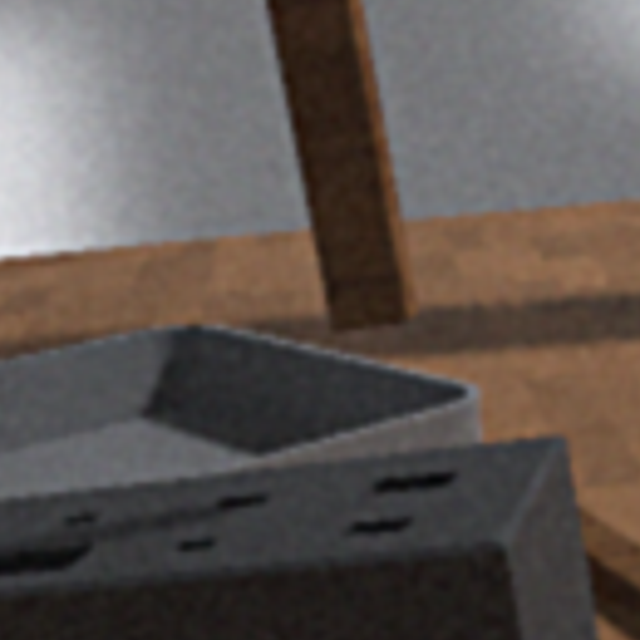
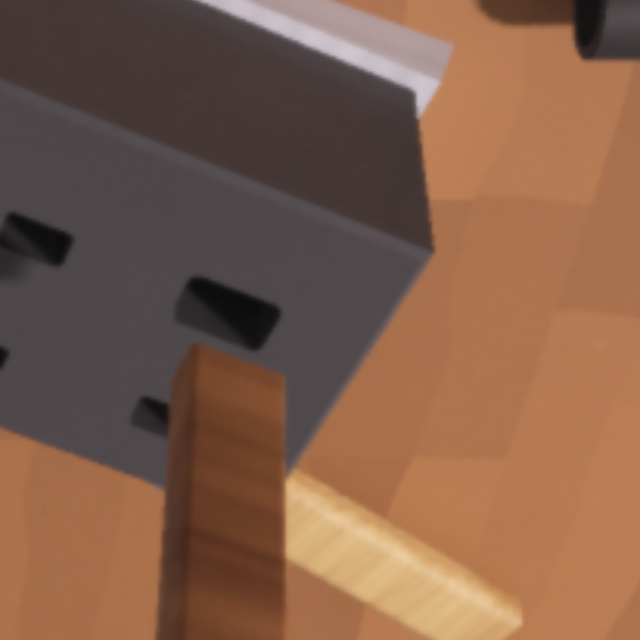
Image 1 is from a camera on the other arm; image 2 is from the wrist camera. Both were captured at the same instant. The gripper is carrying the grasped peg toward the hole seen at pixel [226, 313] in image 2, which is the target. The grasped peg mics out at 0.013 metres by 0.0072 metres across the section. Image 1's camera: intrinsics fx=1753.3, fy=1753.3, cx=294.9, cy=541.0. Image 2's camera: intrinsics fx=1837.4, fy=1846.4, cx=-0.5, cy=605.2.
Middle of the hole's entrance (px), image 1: (410, 483)
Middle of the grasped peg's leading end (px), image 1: (375, 323)
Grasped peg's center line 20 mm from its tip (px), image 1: (351, 195)
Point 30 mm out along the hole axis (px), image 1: (374, 295)
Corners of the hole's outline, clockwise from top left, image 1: (373, 479), (459, 470), (448, 486), (359, 496)
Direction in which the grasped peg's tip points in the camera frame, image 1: [0.20, 0.94, 0.29]
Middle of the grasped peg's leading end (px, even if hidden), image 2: (227, 376)
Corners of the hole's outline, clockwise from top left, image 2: (192, 272), (285, 308), (258, 354), (167, 318)
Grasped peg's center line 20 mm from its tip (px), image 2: (225, 477)
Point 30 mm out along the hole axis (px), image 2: (222, 449)
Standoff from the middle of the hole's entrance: 24.5 mm
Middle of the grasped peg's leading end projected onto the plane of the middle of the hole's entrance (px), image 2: (230, 269)
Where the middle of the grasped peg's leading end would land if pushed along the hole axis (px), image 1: (404, 471)
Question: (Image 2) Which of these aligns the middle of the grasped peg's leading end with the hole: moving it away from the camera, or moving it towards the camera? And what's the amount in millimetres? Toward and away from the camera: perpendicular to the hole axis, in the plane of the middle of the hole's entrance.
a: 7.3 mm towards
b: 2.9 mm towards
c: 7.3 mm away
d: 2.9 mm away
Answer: c
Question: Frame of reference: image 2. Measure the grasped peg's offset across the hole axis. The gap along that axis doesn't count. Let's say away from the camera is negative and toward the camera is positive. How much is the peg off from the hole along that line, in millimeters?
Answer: +7.3 mm
